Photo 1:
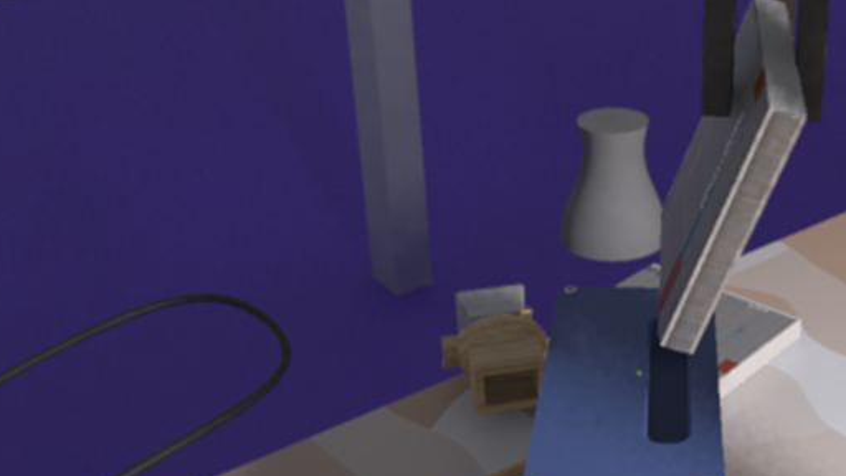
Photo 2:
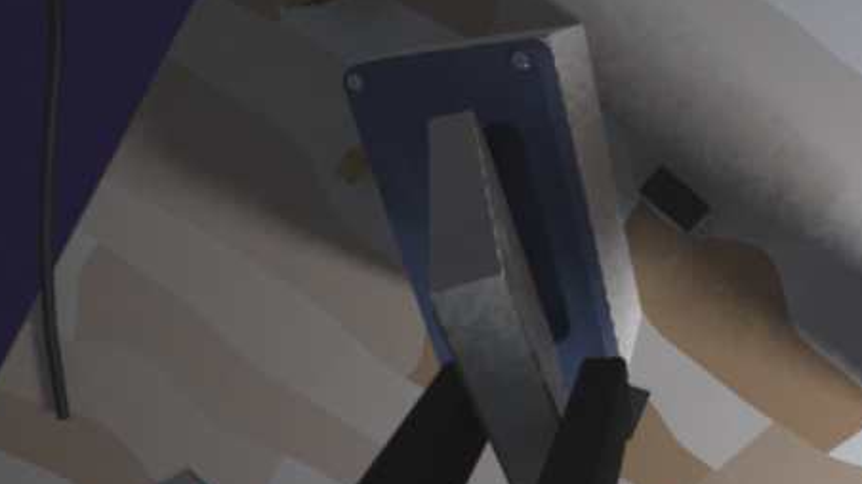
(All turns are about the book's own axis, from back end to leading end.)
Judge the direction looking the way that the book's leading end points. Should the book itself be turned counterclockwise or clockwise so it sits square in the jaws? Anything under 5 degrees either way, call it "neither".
Clockwise
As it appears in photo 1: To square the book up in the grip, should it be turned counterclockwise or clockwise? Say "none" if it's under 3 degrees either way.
Clockwise
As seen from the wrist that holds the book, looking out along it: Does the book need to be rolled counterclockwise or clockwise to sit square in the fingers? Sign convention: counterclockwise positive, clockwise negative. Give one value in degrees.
-6
